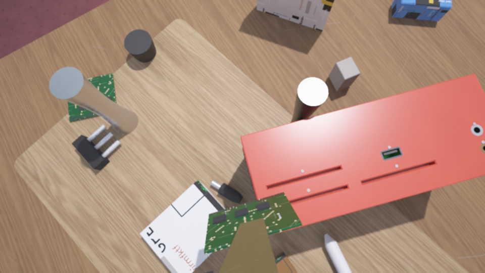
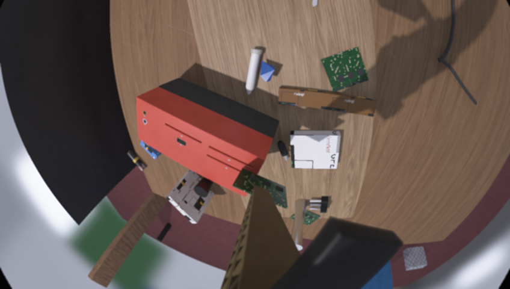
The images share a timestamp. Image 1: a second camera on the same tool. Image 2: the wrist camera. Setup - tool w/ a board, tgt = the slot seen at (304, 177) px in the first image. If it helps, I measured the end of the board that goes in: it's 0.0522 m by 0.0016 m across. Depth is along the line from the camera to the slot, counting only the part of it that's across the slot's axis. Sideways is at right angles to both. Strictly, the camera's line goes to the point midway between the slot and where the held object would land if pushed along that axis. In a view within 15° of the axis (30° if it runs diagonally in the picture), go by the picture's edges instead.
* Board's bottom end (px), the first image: (246, 203)
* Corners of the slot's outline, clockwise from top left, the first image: (267, 186), (340, 165), (341, 168), (267, 189)
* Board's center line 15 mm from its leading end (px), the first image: (248, 213)
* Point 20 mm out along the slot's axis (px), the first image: (309, 174)
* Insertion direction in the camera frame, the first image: [0.03, 0.23, 0.97]
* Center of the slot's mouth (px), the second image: (227, 165)
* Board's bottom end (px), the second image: (263, 178)
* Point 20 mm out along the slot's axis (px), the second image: (220, 176)
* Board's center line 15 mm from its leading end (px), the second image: (262, 183)
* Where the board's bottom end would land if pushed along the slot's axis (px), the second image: (263, 177)
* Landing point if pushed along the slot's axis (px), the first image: (246, 203)
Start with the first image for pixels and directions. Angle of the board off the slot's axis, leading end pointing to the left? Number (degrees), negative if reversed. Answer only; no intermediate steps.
+6
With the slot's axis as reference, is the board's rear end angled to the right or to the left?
Right
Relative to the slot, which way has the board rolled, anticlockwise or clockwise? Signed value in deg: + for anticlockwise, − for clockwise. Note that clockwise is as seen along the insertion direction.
+1
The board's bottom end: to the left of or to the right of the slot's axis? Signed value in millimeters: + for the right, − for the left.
-39.3
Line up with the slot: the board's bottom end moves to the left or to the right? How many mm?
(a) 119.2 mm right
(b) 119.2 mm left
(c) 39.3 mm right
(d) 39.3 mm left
c
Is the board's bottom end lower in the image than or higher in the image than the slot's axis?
Lower
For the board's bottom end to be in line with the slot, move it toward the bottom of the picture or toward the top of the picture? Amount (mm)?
17.4 mm up
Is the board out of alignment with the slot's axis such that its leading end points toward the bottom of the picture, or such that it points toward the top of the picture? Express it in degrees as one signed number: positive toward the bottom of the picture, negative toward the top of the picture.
-23
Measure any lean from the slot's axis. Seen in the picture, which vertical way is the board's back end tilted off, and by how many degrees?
Down, 23°
